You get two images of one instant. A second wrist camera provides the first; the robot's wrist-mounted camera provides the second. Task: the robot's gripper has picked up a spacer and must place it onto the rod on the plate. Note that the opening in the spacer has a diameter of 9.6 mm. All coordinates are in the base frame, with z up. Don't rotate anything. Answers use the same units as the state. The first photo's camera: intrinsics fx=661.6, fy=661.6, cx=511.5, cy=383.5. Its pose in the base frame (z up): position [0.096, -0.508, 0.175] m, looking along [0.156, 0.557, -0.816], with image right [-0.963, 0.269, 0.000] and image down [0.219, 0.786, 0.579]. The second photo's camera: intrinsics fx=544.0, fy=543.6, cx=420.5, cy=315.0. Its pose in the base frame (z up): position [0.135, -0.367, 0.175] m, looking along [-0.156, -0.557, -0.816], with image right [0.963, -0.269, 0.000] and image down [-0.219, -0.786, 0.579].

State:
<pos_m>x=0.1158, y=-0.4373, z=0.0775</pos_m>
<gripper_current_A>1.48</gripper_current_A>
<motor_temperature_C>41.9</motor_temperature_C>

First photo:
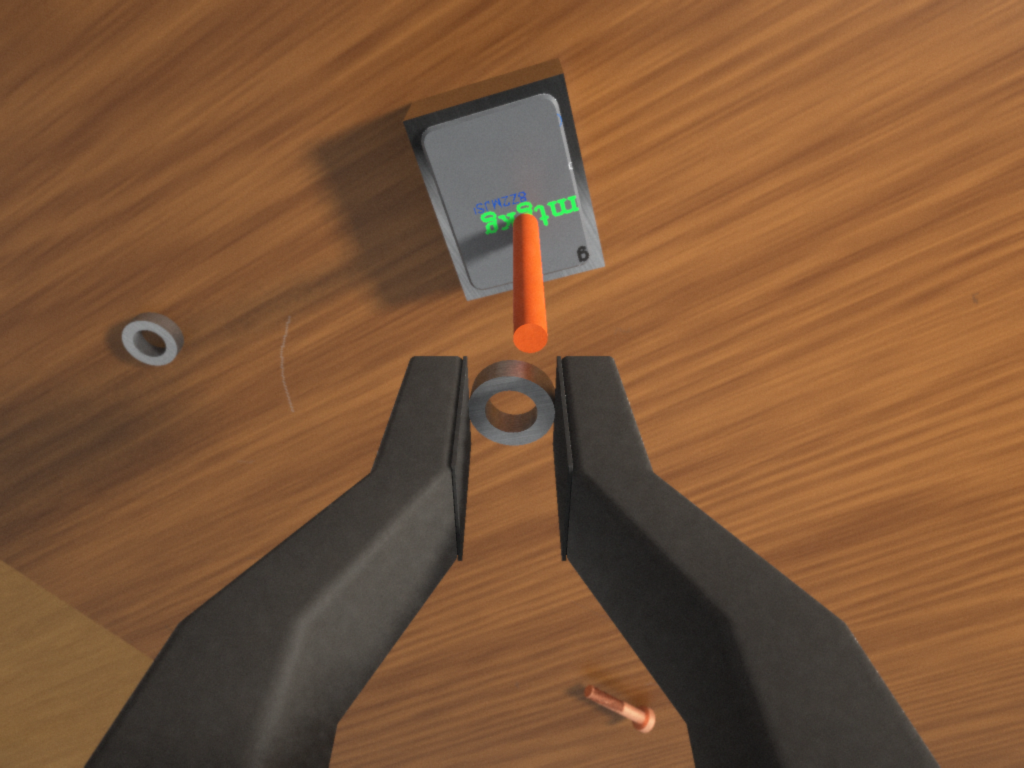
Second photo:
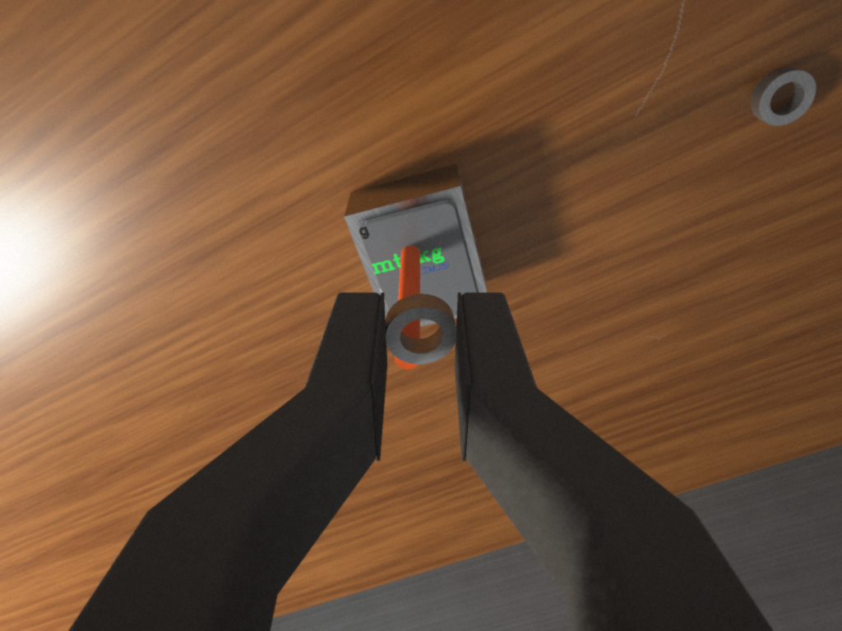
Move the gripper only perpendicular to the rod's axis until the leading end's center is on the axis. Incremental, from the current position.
x=-0.0060, y=-0.0105, z=0.0000
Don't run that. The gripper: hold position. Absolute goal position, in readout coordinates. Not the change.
x=0.1158, y=-0.4373, z=0.0775
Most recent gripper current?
1.48 A
